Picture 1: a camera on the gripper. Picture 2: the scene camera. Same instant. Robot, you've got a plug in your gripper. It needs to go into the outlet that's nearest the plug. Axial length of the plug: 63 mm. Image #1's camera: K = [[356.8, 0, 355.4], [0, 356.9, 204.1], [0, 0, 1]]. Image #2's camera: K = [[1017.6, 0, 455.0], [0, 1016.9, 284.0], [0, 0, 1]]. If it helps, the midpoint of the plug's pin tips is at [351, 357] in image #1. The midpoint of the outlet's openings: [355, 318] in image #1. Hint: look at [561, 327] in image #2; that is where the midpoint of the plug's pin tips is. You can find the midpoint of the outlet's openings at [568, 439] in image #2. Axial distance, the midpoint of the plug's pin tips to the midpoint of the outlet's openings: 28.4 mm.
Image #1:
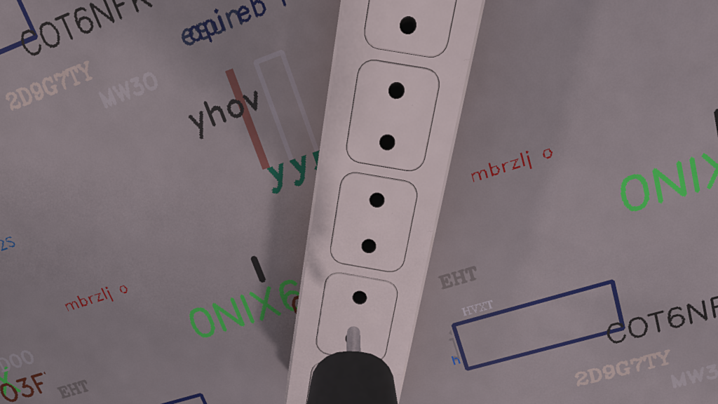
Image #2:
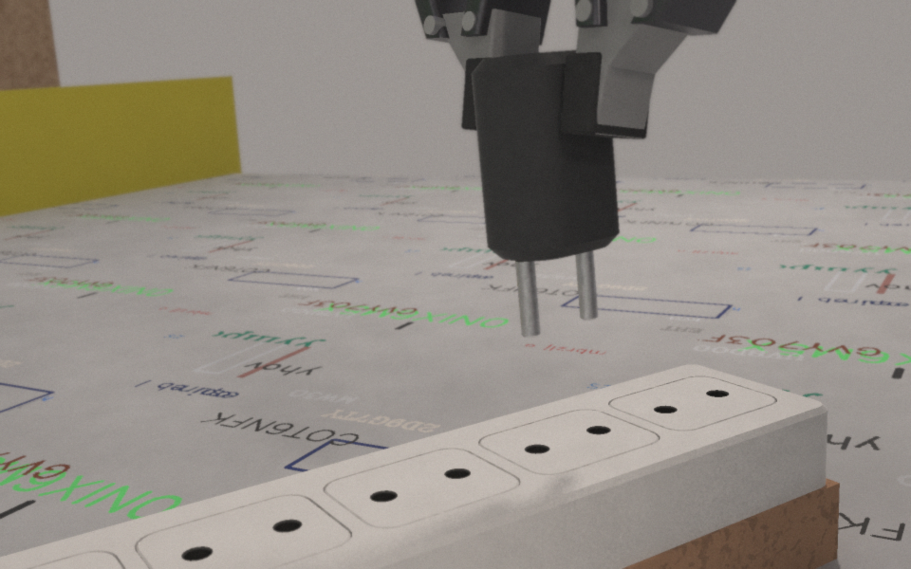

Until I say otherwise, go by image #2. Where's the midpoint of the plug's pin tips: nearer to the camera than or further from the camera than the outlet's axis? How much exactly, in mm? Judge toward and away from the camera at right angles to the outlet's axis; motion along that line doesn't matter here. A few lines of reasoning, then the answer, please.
Image #2: leading end at [561, 327], outlet at [568, 439]
Image #1: leading end at [351, 357], outlet at [355, 318]
Let g be the gap along the axis, d the offset away from image #2's camera, and s the offset to the right in image #2
s ≈ -0.9 mm
In image #2 it looks 26.1 mm out along the axis: 0.93 g + 0.37 d = 26.1
In image #1 it looks 0.1 mm across the axis (right is positive): 0.75 d - 0.67 s = 0.1
Solving: g = 28.3 mm, d = -0.7 mm
Answer: 0.7 mm nearer
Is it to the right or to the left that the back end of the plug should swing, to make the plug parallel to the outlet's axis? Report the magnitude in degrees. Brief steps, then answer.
Leading end at [561, 327]
50 mm back along its center line: [543, 113]
If it were straight, that would be at [554, 112]
The difference has a component of 10.5 px to the left
At about 4.46 px/mm, that's 10.5 / 4.46 = 2.4 mm
Its back end leans asin(2.4 / 50) = 3° that way, so its leading end points to the right
Answer: 3° right
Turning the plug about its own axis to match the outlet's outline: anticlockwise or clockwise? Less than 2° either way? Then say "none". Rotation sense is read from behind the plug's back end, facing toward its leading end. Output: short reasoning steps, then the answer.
Across its leading end, its midline runs from [524, 338] to [595, 317]
Matched to the outlet, that would run from [521, 337] to [598, 317]
So it's rolled about 6° anticlockwise
Answer: clockwise
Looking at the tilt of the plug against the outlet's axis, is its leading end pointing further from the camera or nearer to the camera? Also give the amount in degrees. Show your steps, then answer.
If it were straight, the plug would be seen about 75° from end-on
It's seen about 77° from end-on
Its back end leans 77 - 75 = 2° further from the camera, so its leading end points nearer to the camera
Answer: 2° nearer
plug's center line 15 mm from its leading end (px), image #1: [351, 387]
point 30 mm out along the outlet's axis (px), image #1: [351, 363]
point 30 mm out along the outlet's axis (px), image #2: [564, 319]
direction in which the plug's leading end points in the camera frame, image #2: [0.10, 0.98, 0.18]
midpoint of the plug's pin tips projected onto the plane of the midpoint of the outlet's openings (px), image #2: [564, 440]
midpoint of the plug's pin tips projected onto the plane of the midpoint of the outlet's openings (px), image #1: [356, 315]
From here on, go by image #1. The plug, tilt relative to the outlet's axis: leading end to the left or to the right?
left
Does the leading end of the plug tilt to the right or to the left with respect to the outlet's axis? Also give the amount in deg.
3° left
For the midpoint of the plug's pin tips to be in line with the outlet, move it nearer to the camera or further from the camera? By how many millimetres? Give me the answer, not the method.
1.2 mm further
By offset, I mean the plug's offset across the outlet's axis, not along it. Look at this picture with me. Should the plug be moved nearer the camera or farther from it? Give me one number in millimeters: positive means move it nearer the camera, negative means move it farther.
-1.2 mm
